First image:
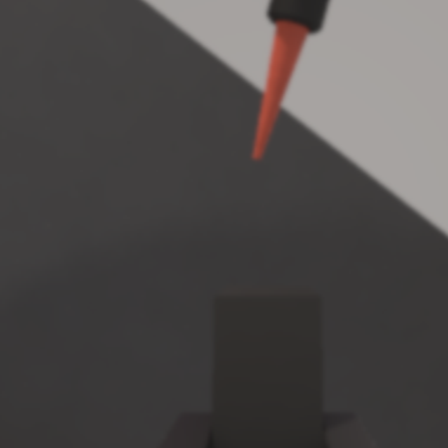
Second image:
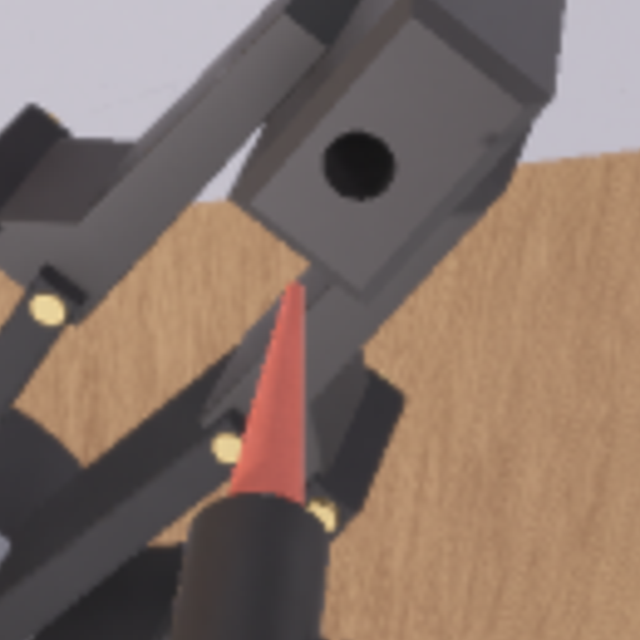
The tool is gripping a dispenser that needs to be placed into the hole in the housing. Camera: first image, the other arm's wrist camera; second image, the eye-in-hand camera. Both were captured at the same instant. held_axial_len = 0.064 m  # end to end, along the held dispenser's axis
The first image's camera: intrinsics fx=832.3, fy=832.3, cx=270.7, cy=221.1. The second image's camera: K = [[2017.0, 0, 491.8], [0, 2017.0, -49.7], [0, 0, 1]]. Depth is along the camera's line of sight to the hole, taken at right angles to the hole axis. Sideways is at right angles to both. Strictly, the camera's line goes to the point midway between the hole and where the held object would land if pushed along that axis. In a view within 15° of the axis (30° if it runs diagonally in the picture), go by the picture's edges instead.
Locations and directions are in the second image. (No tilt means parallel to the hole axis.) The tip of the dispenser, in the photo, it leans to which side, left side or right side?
left

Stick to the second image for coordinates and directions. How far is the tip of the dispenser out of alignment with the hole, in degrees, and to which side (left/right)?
10 degrees, left

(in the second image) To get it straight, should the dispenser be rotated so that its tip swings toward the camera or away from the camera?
Away from the camera

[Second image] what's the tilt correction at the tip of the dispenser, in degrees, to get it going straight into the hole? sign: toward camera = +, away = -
-19°

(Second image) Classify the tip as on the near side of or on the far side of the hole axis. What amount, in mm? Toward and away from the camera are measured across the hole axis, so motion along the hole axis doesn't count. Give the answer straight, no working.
Far side, 2 mm

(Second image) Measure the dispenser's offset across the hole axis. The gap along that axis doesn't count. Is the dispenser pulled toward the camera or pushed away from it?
pushed
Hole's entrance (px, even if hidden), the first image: (260, 295)
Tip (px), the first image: (256, 158)
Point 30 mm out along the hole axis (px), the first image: (261, 151)
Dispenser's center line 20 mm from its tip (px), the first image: (282, 63)
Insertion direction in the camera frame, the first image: [0.00, 0.97, -0.23]
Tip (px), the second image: (294, 286)
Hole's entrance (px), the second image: (358, 166)
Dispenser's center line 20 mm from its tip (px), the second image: (270, 455)
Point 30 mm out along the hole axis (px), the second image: (315, 282)
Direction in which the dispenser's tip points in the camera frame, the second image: [0.02, -0.59, 0.81]
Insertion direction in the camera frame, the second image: [0.07, -0.26, 0.96]
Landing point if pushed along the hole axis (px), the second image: (336, 179)
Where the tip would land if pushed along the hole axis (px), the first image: (256, 293)

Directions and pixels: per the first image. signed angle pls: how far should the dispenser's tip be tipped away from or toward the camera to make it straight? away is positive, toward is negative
-15°

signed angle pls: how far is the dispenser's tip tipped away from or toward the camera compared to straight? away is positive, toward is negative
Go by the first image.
+15°

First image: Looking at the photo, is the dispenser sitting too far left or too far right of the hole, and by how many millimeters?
Too far left, 1 mm

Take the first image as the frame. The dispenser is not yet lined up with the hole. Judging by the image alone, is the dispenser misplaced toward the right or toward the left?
Toward the left

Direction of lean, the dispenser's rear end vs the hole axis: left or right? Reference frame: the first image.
Right

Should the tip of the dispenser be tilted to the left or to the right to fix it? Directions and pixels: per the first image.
The tip should be tilted to the right.
